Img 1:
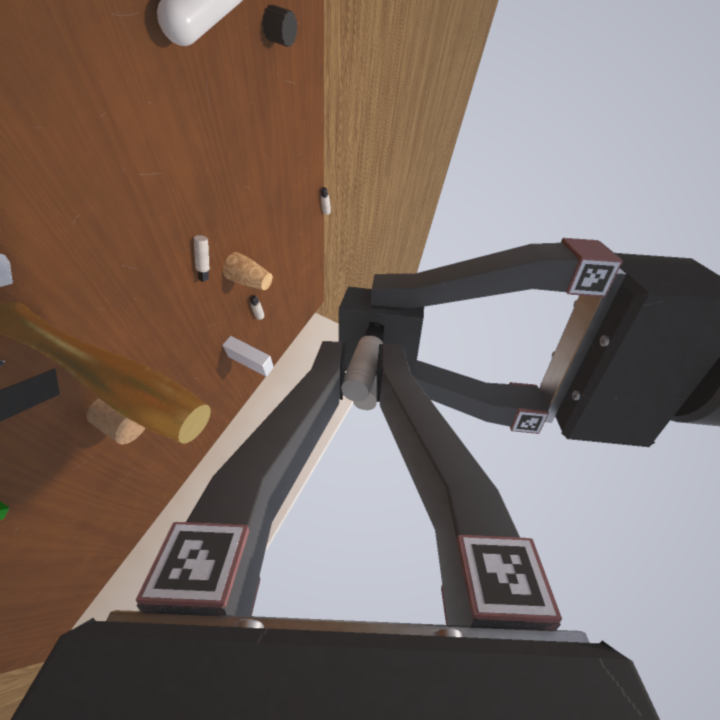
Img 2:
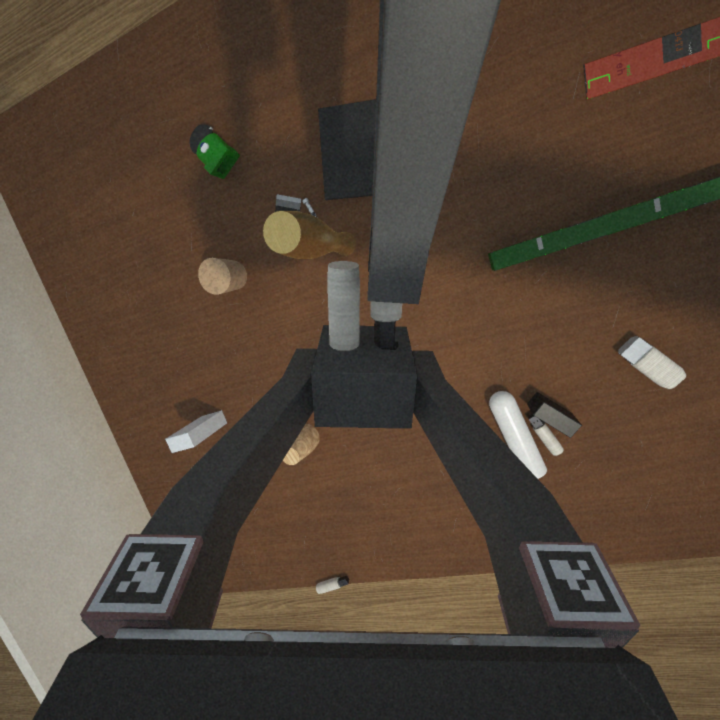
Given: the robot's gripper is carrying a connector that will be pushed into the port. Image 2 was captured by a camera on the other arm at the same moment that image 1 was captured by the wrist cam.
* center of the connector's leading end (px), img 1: [376, 332]
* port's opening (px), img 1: [376, 329]
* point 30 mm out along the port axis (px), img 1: [367, 366]
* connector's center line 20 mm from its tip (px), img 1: [367, 355]
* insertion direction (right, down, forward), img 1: [0.16, -0.59, 0.79]
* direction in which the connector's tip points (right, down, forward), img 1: [0.22, -0.59, 0.78]
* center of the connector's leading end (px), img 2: [384, 344]
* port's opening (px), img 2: [388, 345]
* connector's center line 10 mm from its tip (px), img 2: [385, 321]
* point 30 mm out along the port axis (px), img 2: [392, 273]
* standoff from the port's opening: 0.4 mm
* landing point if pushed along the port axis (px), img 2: [384, 345]
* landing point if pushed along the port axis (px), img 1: [376, 332]

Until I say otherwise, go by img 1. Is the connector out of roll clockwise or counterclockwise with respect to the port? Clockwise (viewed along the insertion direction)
counterclockwise

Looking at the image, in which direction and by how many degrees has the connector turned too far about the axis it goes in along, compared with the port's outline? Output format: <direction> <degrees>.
counterclockwise 8

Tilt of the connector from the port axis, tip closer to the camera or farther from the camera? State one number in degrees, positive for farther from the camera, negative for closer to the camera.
-1

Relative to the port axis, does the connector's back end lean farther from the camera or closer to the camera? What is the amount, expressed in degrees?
1° farther

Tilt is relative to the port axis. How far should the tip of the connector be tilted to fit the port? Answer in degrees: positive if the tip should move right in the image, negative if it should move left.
-4°

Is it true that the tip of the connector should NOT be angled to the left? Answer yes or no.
no

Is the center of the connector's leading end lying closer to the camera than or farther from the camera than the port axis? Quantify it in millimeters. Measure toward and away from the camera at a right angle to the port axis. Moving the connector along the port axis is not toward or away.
1.6 mm farther

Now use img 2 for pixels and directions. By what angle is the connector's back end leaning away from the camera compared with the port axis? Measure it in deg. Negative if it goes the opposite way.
4

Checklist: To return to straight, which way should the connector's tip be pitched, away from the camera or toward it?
The tip should be pitched 4° away from the camera.
